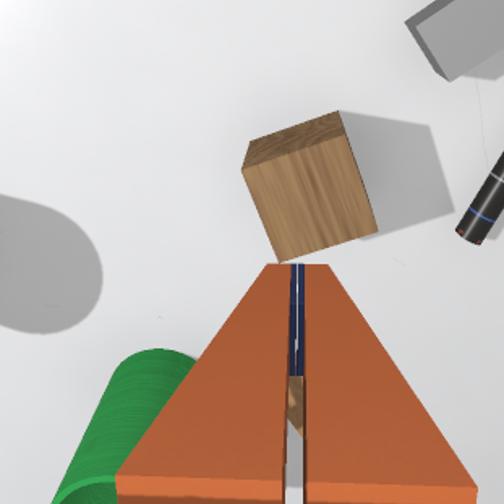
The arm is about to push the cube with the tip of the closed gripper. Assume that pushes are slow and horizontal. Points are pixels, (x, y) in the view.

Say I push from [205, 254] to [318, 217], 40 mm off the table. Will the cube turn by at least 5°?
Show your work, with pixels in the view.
In the view, it goes mostly right.
The center of mass is at [309, 183]. Projected to the push's height, it's at [310, 192].
The push's line passes below the center of mass.
Pushing right, below the center of mass, turns it counterclockwise.
Answer: Yes.
